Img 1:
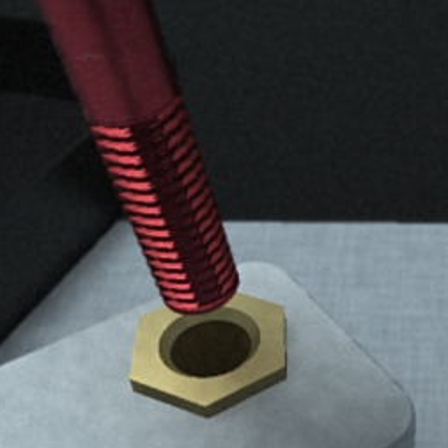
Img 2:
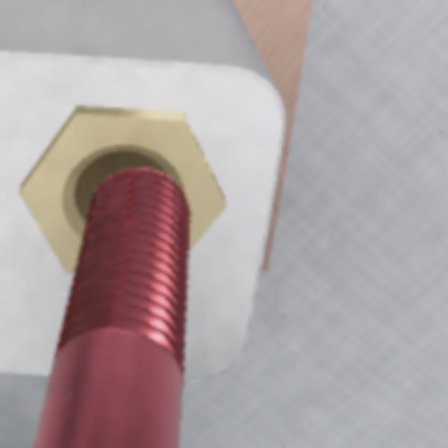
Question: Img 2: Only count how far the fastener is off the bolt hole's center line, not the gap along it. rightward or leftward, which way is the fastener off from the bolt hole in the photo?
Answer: rightward

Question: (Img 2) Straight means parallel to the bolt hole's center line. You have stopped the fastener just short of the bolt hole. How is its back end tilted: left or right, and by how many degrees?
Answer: Left, 6°

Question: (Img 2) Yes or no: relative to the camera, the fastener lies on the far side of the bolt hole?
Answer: No

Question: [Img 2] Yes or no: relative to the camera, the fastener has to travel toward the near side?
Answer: No

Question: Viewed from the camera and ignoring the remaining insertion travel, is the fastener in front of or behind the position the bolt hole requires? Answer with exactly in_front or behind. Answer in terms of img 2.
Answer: in_front
